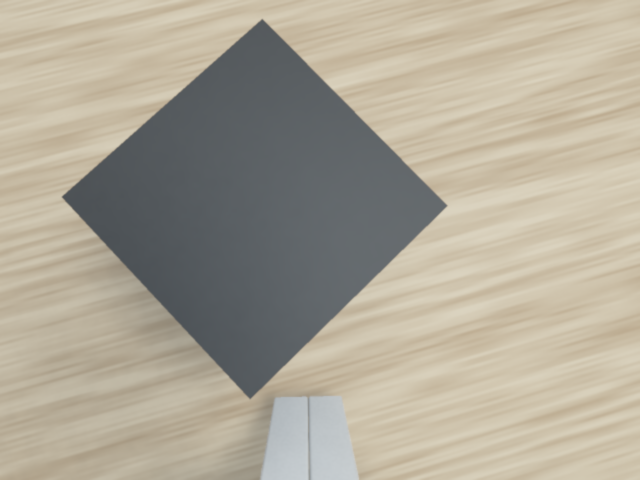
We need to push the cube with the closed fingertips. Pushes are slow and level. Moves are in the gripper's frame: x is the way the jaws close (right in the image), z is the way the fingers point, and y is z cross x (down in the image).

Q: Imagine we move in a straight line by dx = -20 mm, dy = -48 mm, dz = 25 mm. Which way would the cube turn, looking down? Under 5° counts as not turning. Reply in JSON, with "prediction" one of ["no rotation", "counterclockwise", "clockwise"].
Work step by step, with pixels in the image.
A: The push goes from (308, 419) to (234, 225).
In the image, it goes mostly up.
The center of mass is at (267, 220). Projected to the push's height, it's at (273, 230).
The push's line passes left of the center of mass.
Pushing up, left of the center of mass, turns it clockwise.
Answer: {"prediction": "clockwise"}
